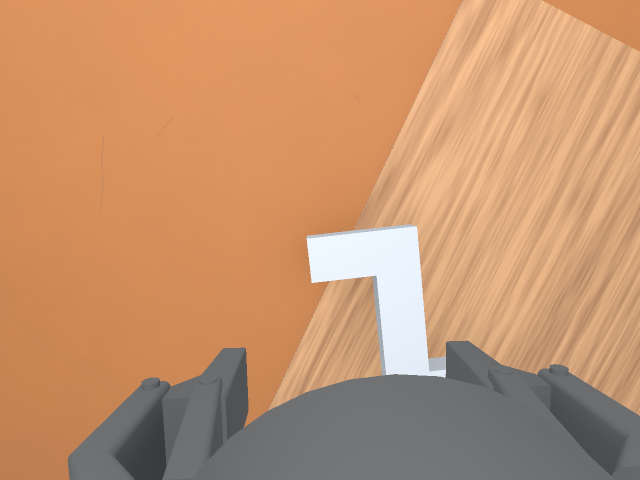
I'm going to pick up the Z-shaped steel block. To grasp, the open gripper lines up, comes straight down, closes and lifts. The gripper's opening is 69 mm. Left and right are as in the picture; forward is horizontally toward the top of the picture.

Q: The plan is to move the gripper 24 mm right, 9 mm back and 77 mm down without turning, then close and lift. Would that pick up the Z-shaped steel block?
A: Yes.

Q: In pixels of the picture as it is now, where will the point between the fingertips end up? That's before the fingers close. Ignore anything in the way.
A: (378, 329)

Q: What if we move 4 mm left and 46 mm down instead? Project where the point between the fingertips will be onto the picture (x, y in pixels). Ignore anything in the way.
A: (329, 332)

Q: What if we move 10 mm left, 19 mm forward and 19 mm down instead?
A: (317, 309)
